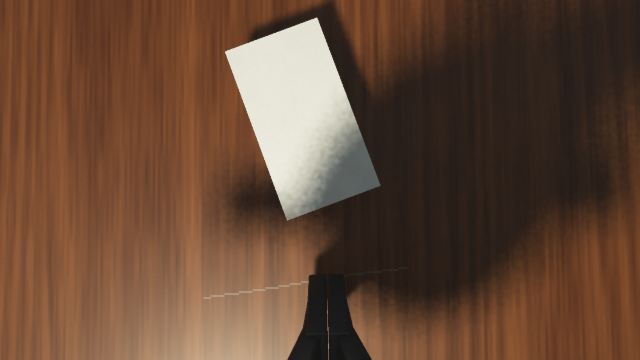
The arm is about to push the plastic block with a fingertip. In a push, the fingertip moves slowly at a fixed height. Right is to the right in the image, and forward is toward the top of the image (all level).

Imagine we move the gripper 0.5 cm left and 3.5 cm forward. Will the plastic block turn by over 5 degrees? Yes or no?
No

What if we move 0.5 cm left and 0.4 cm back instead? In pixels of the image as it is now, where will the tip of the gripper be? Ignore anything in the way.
(312, 302)

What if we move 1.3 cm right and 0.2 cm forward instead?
(364, 285)

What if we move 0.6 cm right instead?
(342, 291)
